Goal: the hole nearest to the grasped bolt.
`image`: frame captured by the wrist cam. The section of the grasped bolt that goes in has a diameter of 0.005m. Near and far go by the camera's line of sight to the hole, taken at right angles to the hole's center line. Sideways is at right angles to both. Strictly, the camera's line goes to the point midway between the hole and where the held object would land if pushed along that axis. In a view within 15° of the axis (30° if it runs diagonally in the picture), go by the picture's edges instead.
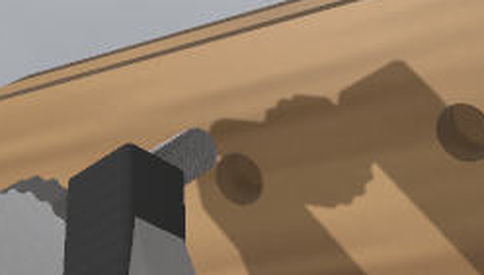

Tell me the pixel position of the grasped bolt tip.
[199, 148]
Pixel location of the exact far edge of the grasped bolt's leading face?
[184, 159]
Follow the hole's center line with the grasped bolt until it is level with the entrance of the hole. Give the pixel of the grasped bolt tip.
[215, 137]
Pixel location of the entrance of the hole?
[238, 179]
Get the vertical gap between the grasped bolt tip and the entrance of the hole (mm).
3.8 mm
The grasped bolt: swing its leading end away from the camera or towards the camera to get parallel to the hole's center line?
Away
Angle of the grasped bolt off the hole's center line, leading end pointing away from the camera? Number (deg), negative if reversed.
-1.7
